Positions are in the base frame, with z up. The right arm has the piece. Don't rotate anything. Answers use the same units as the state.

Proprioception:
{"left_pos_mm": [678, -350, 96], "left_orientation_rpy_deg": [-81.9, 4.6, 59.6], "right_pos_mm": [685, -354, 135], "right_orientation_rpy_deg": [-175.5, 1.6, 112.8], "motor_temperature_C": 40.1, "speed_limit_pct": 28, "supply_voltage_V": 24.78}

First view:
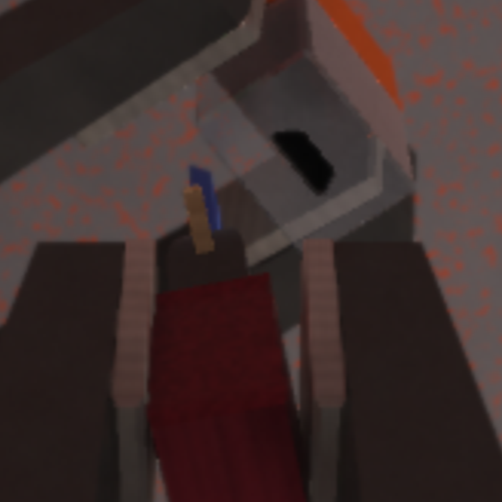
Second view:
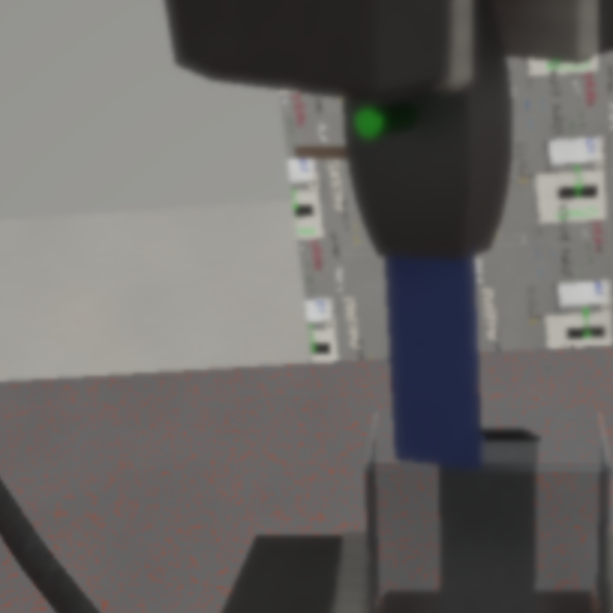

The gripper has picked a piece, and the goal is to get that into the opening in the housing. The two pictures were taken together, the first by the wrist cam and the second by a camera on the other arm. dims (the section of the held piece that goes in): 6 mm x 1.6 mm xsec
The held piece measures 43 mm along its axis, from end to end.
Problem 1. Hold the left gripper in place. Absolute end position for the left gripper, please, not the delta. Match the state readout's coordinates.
[678, -350, 96]
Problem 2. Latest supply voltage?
24.78 V
